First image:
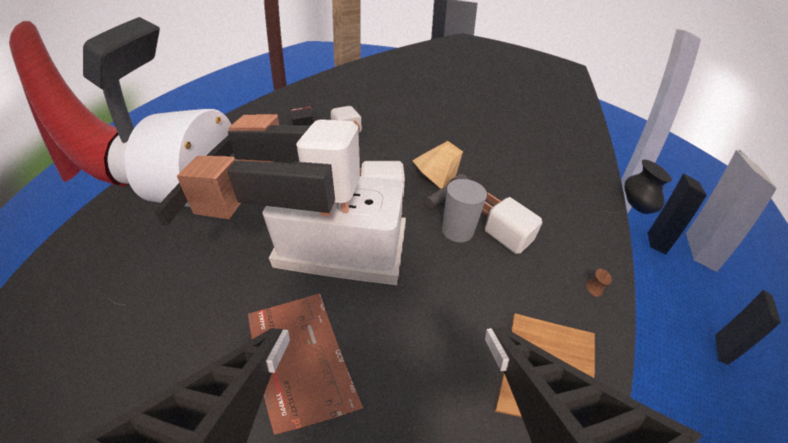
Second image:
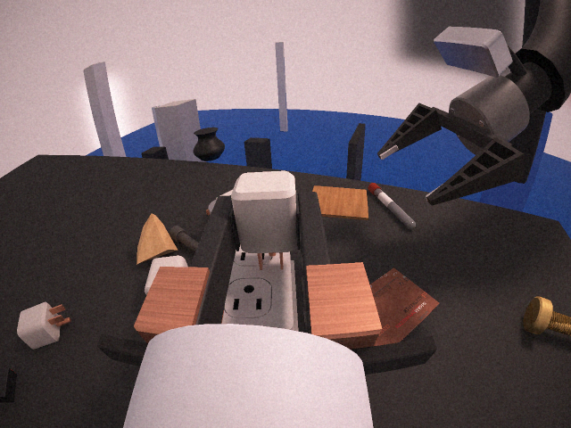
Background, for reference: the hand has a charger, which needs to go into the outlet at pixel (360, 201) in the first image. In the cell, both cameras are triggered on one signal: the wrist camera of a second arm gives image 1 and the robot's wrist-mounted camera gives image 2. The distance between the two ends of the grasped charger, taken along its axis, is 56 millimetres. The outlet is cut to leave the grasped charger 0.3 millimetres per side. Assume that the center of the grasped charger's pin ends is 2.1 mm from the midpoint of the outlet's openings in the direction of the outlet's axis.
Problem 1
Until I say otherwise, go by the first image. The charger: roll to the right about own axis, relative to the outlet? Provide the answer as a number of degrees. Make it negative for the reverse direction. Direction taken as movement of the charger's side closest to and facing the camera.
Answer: -1
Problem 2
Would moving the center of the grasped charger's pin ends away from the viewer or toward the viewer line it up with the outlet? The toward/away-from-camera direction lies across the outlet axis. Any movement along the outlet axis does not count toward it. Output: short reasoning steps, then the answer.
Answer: The first image: tip at (336, 209), outlet at (360, 201)
The second image: tip at (272, 260), outlet at (253, 250)
Let g be the gap along the axis, d the offset away from the first image's camera, and s the offset to the right in the first image
s ≈ -16.0 mm
In the first image it looks -4.7 mm out along the axis: 0.78 g + 0.63 d + 0.03 s = -4.7
In the second image it looks 10.7 mm across the axis (right is positive): -1.0 d - 0.1 s = 10.7
Solving: g = 1.9 mm, d = -9.1 mm
Answer: Away
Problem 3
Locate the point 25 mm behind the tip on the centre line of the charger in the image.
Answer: (332, 177)
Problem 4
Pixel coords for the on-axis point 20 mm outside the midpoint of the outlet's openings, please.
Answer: (359, 176)
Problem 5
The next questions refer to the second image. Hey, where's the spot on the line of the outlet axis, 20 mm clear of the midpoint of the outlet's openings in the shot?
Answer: (249, 227)
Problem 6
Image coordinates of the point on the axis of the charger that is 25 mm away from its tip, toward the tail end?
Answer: (268, 229)
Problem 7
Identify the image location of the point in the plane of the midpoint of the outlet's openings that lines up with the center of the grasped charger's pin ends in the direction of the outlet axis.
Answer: (272, 263)
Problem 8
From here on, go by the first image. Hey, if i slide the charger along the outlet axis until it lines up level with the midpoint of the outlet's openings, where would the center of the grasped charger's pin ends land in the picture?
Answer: (336, 212)
